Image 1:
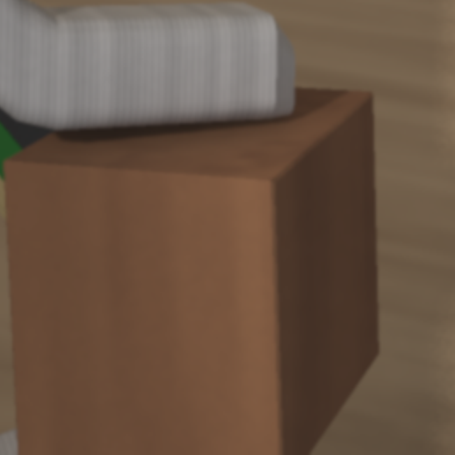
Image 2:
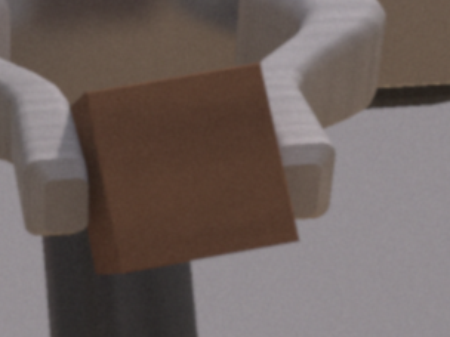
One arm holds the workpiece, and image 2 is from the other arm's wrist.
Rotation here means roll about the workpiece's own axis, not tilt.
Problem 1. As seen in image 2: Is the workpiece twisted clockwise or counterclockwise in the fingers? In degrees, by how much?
6° counterclockwise
